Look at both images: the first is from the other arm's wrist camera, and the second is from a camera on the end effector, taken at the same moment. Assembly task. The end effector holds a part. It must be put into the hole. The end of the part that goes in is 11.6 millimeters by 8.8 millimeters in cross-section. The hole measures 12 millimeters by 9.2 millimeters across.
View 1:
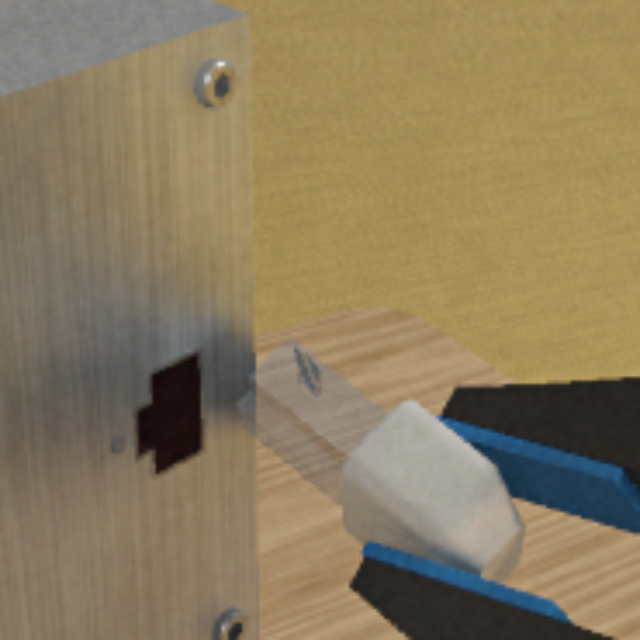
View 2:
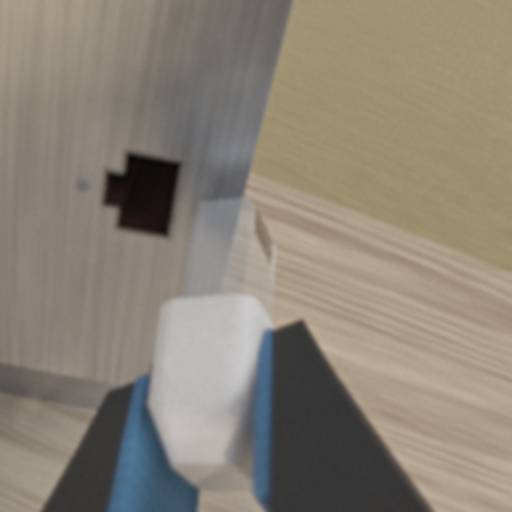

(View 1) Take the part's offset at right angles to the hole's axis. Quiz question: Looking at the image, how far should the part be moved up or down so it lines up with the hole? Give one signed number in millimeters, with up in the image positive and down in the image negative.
-7.5 mm
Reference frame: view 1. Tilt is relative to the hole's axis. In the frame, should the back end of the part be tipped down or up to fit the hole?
up
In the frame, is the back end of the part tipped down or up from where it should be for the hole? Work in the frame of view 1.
down
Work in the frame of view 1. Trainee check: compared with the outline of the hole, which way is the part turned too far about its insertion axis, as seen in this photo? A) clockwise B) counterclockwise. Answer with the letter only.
B
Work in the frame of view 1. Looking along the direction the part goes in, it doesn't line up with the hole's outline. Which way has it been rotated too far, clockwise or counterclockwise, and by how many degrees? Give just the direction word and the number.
counterclockwise 26
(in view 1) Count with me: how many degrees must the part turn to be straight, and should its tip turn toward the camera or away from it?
15 degrees, away from the camera.
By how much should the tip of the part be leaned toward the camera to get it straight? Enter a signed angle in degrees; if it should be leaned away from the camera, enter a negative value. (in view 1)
-15°
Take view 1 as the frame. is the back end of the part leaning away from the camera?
yes
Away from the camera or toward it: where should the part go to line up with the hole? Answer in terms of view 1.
Toward it
